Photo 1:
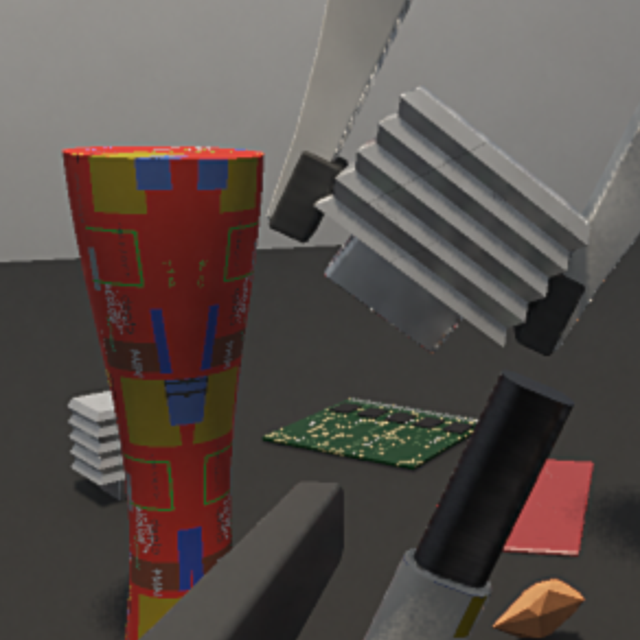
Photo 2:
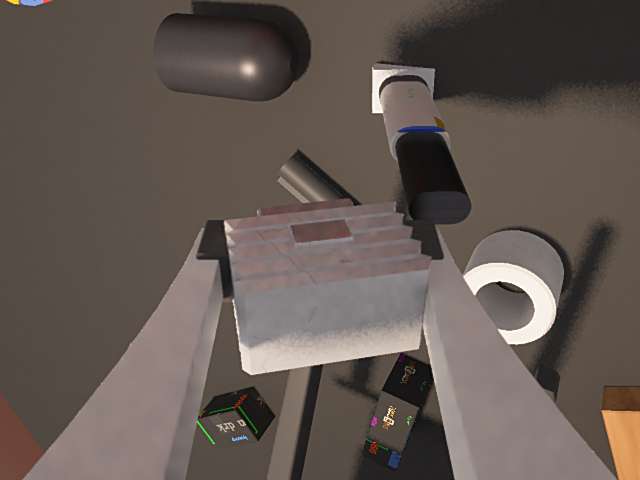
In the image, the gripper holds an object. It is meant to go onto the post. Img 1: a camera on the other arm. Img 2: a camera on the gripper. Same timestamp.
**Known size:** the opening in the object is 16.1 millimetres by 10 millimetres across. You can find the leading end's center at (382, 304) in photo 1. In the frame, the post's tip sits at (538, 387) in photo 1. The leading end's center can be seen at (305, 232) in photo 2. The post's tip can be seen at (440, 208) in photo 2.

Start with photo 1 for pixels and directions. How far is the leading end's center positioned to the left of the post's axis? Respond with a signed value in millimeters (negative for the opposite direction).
31.6
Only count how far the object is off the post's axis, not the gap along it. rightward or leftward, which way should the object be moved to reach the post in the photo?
rightward
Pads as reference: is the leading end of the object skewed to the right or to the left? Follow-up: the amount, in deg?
Left, 12.1°
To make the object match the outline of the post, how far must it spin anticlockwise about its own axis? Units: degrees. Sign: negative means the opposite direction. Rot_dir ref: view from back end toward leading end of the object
1.3
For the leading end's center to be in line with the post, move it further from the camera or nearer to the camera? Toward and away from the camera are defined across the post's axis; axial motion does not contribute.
Further
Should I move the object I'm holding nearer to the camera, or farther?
I should move it farther.
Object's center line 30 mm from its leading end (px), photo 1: (489, 171)
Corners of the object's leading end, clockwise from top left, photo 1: (333, 256), (435, 331), (433, 356), (322, 275)
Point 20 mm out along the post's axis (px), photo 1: (584, 291)
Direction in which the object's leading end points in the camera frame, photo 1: [-0.63, 0.77, 0.09]
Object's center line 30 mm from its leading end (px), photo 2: (333, 310)
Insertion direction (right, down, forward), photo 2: [0.02, -0.52, 0.86]
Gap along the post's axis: 3.7 mm
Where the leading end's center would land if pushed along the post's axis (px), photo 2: (305, 224)
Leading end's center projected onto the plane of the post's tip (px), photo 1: (373, 323)
